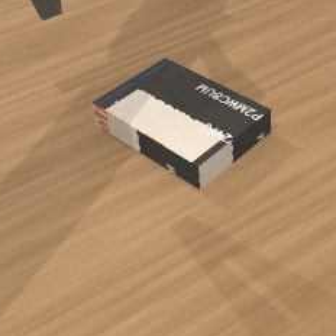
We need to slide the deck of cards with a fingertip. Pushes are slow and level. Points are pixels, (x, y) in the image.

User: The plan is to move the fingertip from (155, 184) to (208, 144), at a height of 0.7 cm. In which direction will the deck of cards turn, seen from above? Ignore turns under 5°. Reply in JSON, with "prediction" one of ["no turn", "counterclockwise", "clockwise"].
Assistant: {"prediction": "counterclockwise"}
